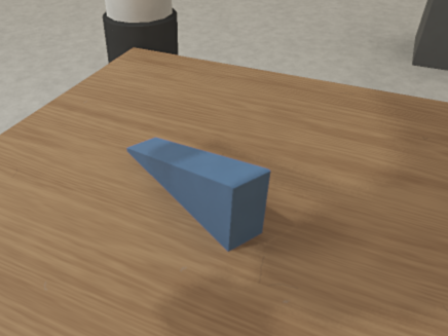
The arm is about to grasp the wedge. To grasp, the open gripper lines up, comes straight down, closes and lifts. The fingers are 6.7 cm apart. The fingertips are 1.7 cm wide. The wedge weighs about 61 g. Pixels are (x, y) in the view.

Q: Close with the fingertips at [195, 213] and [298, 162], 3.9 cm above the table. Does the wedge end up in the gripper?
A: Yes.
